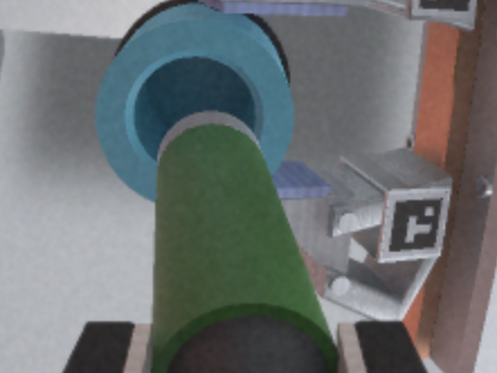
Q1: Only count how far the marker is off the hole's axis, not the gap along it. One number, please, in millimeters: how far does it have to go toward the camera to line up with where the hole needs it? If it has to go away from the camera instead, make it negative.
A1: +3.6 mm
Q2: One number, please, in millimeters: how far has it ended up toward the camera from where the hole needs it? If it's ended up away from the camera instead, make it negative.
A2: -3.6 mm
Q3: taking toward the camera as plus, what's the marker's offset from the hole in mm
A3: -3.6 mm
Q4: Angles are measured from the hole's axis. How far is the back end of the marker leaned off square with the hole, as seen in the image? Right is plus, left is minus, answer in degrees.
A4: 4°
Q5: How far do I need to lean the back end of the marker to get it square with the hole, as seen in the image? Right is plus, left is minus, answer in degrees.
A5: -4°
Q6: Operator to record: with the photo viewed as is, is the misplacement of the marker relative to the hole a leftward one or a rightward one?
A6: Rightward
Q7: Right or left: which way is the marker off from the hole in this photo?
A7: It's off to the right.
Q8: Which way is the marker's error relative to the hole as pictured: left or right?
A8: Right
